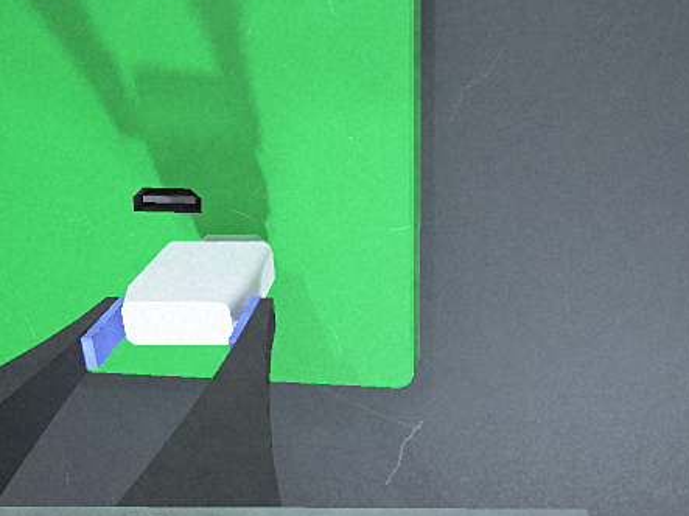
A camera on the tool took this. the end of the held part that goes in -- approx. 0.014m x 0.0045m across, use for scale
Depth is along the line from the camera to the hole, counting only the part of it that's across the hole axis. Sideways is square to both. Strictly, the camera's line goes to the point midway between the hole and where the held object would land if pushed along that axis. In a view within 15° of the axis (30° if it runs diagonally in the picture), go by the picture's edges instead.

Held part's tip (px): [234, 244]
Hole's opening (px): [166, 200]
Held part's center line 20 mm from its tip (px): [202, 288]
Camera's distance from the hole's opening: 15.4 cm
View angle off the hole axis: 29°
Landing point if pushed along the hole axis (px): [238, 241]
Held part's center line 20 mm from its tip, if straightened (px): [190, 271]

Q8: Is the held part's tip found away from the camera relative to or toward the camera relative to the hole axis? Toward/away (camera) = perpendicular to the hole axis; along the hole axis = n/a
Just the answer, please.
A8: Toward

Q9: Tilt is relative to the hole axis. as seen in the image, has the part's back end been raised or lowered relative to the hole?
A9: it's been lowered.
